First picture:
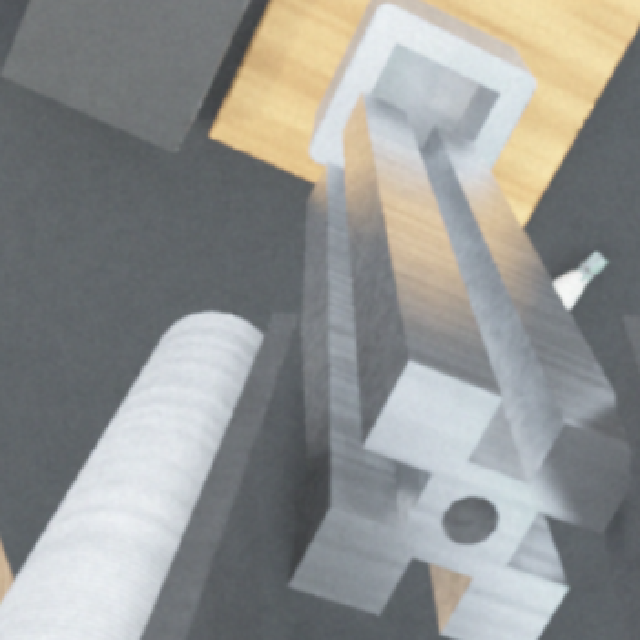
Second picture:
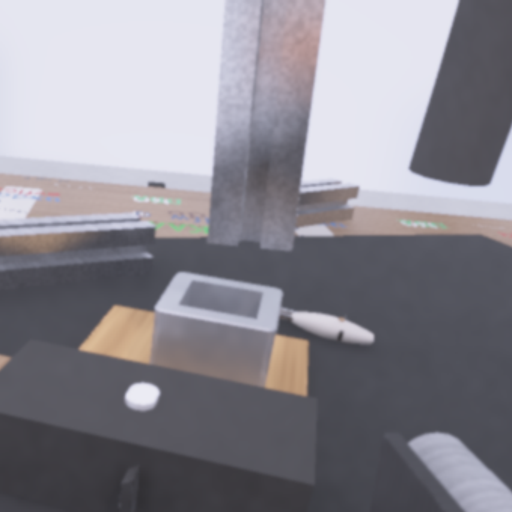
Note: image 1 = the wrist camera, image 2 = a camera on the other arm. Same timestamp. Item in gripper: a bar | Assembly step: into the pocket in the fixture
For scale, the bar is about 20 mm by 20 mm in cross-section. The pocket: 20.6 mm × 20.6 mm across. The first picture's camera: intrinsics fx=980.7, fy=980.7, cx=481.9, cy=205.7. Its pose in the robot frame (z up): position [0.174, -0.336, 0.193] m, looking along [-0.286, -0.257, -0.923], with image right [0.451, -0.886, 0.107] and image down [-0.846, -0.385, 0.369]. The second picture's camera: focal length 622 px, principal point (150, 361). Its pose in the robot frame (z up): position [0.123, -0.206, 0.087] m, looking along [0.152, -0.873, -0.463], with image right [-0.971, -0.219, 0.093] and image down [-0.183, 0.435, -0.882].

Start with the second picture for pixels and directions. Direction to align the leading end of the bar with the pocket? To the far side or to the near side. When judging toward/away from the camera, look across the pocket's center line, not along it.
far side
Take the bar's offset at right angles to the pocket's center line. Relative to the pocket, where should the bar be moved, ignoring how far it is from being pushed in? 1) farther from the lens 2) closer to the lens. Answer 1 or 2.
1
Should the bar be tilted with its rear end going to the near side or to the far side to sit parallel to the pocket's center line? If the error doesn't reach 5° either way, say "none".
none
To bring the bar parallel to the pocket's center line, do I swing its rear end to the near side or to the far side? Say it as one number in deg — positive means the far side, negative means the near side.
-1.1
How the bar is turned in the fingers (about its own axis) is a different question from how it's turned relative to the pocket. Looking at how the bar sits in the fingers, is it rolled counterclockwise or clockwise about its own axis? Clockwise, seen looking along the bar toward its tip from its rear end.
clockwise
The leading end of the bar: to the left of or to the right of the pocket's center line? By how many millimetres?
right, 5 mm
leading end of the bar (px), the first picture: (391, 172)
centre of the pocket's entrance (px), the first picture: (422, 119)
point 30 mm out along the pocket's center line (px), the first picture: (433, 177)
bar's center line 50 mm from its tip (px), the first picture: (420, 300)
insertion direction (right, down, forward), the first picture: [-0.11, -0.37, 0.92]
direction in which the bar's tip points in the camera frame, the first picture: [-0.15, -0.32, 0.94]
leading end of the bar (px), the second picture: (252, 236)
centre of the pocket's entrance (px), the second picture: (222, 298)
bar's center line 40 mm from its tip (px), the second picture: (271, 58)
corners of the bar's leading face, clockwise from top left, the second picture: (218, 224), (295, 230), (292, 251), (207, 242)
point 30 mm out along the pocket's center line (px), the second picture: (240, 186)
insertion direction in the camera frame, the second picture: [-0.09, 0.88, 0.46]
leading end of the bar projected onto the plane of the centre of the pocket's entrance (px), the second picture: (240, 306)
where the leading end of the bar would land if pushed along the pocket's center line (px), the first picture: (389, 136)
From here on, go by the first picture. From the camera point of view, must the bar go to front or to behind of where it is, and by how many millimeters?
To front, 2 mm
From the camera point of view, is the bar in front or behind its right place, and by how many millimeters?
Behind, 2 mm
